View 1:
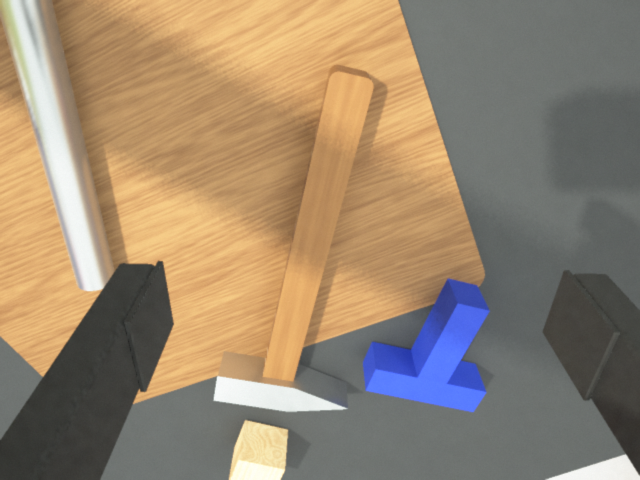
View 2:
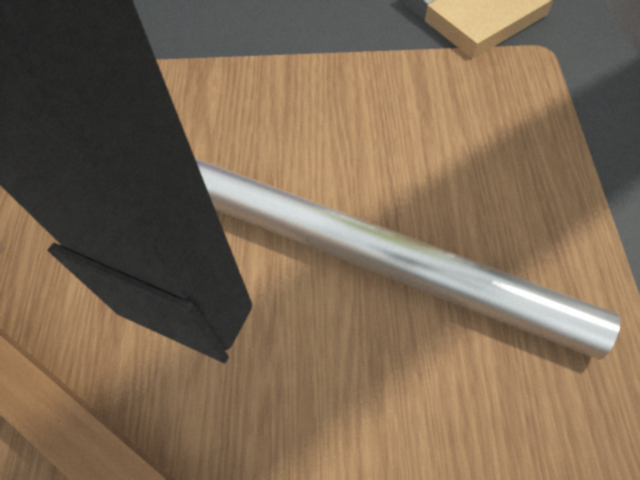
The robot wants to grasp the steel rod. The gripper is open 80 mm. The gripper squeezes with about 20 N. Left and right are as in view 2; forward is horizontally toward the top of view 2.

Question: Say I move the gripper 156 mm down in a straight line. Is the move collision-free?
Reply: Yes
